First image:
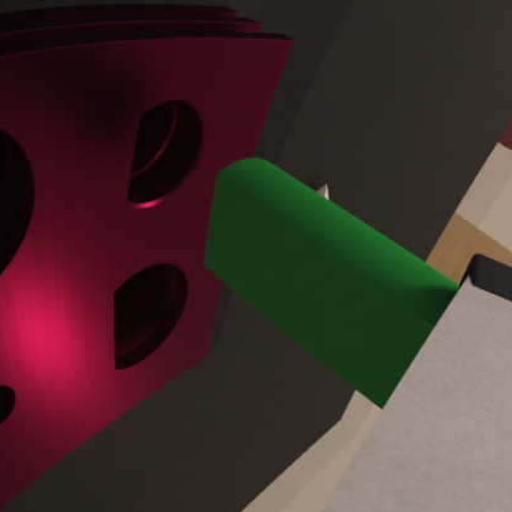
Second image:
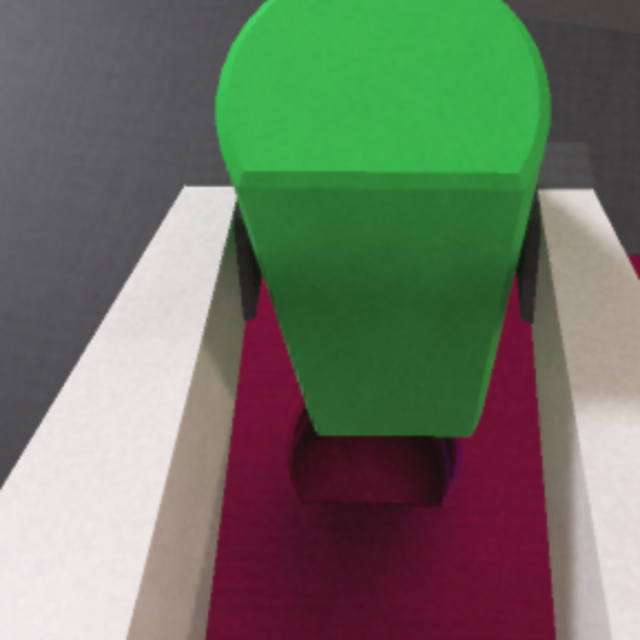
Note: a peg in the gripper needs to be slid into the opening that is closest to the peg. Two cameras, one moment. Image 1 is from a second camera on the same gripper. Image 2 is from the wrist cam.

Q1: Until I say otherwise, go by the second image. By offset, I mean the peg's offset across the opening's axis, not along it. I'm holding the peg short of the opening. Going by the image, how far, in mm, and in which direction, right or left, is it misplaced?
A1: 1 mm, right
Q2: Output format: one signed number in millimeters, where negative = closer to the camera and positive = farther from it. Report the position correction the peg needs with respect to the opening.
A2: -3
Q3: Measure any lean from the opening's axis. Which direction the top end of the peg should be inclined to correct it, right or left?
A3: It should be inclined to the right.
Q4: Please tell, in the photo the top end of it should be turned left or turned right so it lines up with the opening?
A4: right
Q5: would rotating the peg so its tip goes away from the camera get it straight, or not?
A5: no
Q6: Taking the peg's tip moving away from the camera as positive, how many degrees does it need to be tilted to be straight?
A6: -6°
